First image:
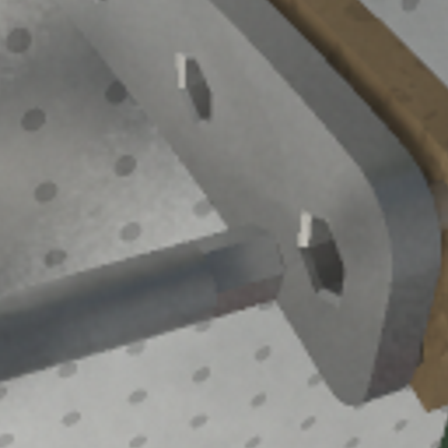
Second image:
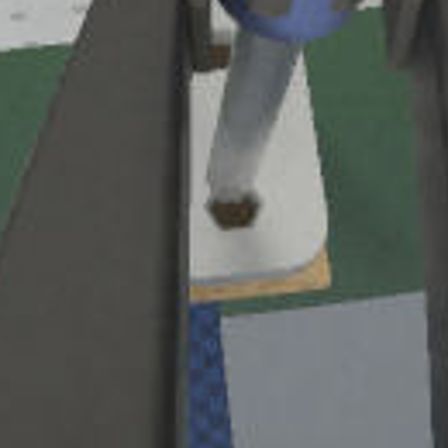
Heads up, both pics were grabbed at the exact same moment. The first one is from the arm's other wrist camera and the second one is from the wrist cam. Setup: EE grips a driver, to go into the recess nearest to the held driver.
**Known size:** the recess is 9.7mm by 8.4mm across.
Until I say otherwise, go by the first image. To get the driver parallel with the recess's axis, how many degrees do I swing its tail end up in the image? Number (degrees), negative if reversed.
-0.6
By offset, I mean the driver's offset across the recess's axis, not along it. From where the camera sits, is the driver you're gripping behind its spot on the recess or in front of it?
Behind
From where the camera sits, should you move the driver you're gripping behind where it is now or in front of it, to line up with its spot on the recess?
In front
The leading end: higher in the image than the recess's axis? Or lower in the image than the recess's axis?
Higher
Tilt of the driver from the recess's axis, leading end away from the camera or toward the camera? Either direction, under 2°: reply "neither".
Away
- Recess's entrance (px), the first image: [321, 258]
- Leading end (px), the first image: [268, 259]
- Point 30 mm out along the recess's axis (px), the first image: [90, 330]
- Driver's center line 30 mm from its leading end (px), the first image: [40, 327]
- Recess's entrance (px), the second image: [234, 205]
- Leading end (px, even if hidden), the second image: [228, 181]
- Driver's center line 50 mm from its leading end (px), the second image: [257, 77]
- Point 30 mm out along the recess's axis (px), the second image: [232, 145]
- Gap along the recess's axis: 5.8 mm
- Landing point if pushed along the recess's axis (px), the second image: [229, 192]
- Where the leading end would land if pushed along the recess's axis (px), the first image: [309, 246]
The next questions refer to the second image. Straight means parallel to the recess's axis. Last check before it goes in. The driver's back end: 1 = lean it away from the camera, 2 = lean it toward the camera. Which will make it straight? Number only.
1
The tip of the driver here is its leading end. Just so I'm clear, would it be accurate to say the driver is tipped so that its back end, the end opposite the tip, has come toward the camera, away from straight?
Yes
